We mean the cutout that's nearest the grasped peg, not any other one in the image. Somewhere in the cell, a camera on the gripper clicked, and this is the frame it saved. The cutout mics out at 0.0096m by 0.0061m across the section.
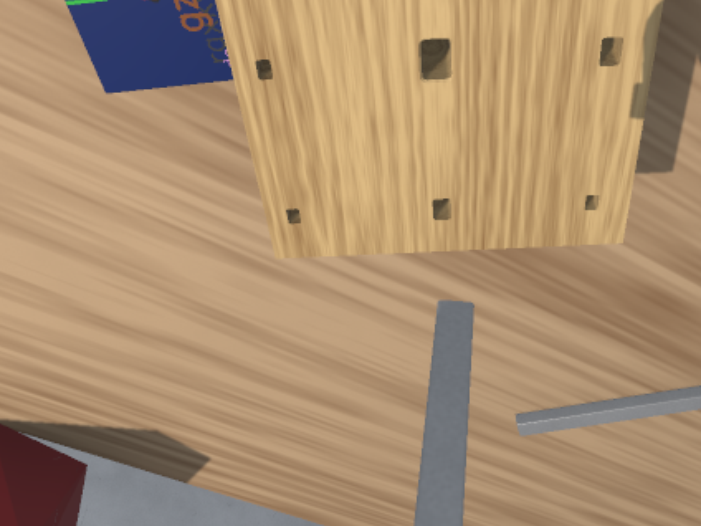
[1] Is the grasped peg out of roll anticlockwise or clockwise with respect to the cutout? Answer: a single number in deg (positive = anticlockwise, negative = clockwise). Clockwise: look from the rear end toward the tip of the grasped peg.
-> -3
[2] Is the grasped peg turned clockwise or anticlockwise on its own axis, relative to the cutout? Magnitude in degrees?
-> Clockwise, 3°
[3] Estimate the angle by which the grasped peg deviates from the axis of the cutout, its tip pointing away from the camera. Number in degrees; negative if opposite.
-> +7
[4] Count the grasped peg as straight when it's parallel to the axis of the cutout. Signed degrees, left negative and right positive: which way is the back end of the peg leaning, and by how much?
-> -6°
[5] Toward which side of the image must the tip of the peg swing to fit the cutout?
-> Left
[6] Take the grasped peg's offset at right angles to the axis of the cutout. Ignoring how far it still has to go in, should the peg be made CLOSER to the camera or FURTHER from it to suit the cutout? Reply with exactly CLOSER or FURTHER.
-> FURTHER
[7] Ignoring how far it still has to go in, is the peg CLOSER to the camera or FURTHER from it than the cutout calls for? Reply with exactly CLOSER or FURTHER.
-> CLOSER
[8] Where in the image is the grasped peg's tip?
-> [454, 322]
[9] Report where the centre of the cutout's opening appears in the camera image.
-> [436, 60]
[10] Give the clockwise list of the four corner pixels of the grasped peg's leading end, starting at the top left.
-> [437, 298], [474, 301], [471, 345], [436, 342]
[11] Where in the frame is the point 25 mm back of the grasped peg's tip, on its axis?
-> [442, 479]
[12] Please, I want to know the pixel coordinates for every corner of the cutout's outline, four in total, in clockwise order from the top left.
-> [420, 41], [451, 39], [452, 79], [422, 81]
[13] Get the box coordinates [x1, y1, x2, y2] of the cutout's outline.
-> [420, 39, 452, 81]
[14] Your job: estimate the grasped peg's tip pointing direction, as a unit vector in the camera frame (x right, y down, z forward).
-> [0.11, -0.56, 0.82]
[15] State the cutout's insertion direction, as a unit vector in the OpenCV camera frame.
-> [-0.01, -0.65, 0.76]
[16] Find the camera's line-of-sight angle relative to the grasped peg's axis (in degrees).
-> 44°
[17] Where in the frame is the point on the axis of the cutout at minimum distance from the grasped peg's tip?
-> [454, 327]
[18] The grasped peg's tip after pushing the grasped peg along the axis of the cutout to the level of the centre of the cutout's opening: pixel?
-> [436, 56]
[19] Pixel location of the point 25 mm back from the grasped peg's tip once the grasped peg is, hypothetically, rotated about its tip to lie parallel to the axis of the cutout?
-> [466, 494]
